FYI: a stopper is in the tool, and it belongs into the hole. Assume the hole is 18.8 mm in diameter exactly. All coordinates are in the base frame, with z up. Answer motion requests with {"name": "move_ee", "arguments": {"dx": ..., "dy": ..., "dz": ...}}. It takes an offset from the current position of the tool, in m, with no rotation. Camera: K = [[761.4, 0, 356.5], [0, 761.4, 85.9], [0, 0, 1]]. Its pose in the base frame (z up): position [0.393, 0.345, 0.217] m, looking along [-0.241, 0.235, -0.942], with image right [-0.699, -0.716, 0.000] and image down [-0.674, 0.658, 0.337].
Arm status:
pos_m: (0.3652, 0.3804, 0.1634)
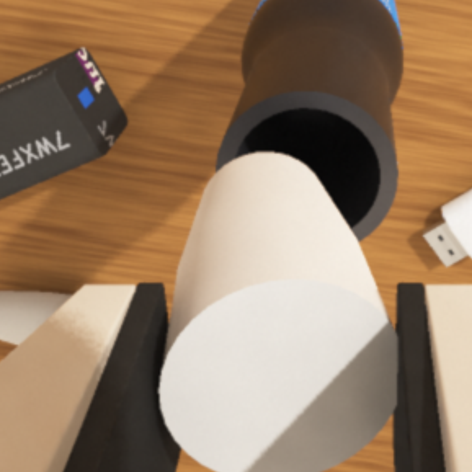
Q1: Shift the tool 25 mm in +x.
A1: {"name": "move_ee", "arguments": {"dx": 0.0250, "dy": 0.0000, "dz": 0.0000}}
